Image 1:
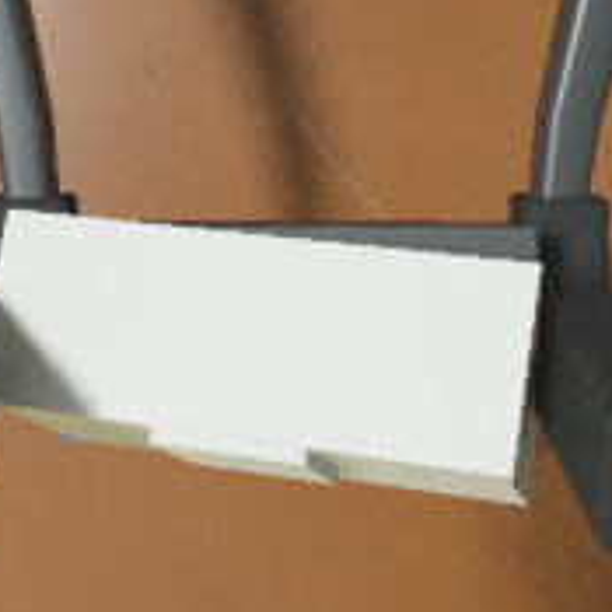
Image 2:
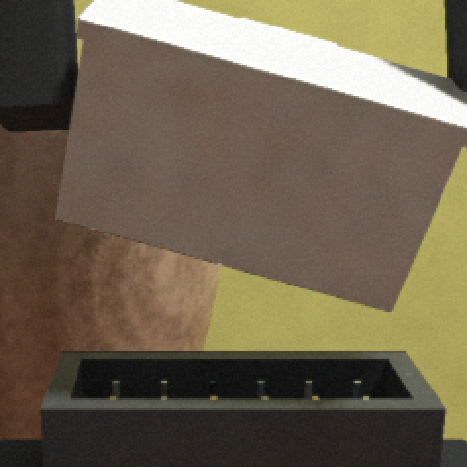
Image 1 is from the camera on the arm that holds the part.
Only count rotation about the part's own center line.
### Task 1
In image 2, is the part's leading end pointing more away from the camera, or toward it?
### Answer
Away
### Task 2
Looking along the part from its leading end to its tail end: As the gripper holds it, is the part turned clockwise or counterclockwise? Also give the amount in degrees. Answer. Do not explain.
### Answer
10.5 degrees counterclockwise
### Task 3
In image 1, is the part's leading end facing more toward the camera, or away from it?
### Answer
Away
